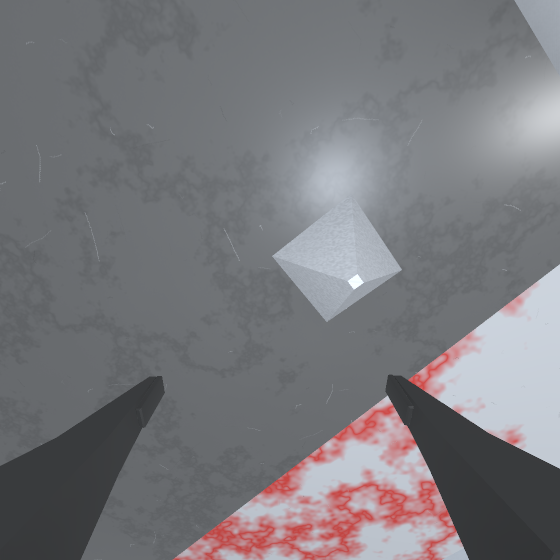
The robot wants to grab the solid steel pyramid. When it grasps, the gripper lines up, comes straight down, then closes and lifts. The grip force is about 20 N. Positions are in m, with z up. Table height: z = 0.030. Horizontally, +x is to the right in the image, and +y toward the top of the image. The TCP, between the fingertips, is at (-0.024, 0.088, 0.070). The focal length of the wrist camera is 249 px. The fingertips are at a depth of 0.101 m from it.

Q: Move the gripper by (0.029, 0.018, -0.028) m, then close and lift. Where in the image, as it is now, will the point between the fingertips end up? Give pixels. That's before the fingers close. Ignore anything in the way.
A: (334, 312)

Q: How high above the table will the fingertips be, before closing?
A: 0.012 m

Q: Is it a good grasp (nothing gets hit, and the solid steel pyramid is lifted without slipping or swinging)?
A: No.
